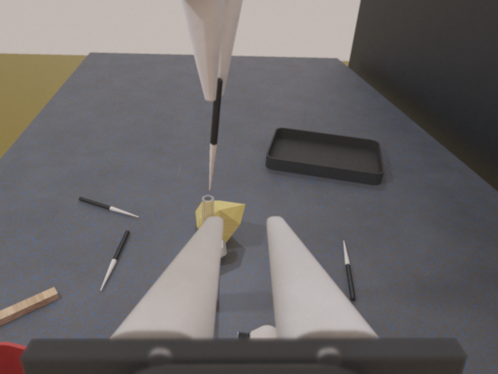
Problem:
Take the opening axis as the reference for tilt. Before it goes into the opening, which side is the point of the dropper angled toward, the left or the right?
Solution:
It's angled toward the left.
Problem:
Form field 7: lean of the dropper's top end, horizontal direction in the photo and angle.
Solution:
Right, 4°
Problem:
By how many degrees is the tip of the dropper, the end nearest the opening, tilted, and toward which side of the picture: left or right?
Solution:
4° to the left
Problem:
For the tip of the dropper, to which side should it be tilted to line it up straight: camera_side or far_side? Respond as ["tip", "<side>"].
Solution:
["tip", "camera_side"]
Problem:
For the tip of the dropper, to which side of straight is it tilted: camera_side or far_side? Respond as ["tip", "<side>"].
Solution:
["tip", "far_side"]
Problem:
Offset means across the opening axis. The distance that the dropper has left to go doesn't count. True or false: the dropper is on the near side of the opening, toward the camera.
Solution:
False
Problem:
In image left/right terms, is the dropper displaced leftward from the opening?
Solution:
No
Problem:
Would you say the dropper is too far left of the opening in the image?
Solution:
No
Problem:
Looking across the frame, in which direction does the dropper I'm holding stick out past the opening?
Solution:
To the right.
